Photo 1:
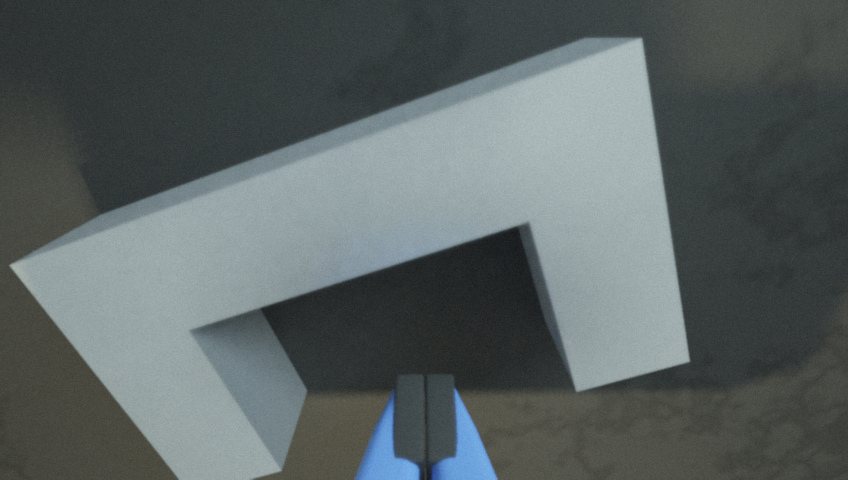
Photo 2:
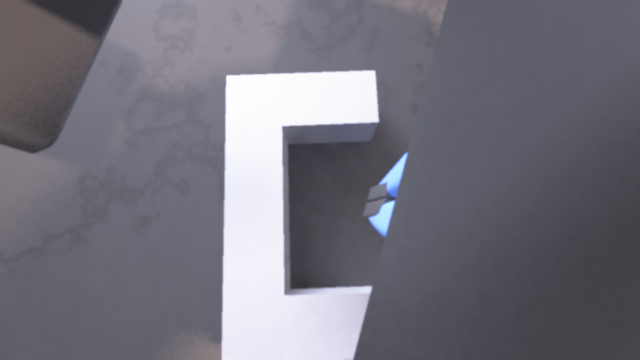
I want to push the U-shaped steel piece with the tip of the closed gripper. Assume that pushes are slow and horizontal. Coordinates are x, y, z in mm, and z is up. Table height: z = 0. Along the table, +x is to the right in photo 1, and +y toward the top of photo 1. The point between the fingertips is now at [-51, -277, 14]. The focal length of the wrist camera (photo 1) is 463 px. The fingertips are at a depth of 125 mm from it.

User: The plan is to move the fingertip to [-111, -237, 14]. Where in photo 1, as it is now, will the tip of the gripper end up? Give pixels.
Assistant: [168, 256]

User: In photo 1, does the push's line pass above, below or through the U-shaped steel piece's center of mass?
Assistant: Below it

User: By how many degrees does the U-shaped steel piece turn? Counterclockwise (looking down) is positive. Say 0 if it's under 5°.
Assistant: -20

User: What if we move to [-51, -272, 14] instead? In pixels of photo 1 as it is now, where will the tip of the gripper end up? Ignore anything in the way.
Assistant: [424, 373]

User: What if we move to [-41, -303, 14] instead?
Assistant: [458, 459]
